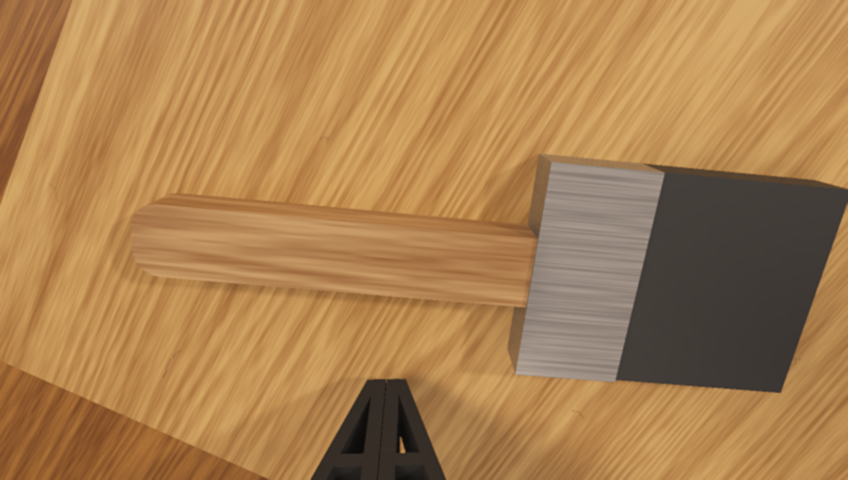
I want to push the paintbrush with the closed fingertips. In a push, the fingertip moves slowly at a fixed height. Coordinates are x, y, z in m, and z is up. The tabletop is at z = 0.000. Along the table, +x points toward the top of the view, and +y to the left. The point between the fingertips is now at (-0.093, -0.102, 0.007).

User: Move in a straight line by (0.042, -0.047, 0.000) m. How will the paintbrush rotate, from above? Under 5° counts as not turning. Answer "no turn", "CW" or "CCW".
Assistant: no turn

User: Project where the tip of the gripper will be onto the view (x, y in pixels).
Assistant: (571, 252)

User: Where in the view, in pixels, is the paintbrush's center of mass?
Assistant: (550, 267)

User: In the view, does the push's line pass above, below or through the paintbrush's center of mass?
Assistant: Through it
